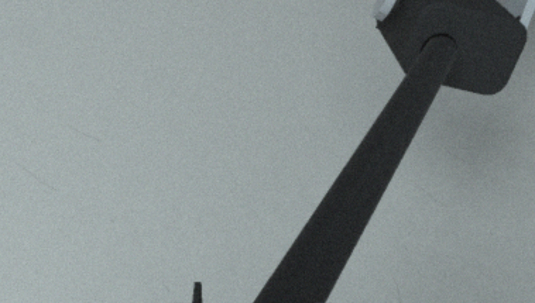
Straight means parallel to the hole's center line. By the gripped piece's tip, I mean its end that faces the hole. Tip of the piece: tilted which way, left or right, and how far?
24° to the right
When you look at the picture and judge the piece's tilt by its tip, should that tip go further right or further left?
The tip should go further left.
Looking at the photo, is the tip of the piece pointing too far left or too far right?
It's pointing too far right.
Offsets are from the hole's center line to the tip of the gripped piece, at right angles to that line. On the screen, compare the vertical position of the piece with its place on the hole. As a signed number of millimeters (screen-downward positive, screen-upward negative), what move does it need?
+1 mm
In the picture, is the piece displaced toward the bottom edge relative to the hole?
No
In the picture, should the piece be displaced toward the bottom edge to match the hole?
Yes
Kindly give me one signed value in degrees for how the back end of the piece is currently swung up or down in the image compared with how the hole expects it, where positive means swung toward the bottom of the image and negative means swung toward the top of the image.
-2°
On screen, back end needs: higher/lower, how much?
Lower, 2°
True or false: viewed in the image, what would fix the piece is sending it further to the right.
True
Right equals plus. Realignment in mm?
1 mm
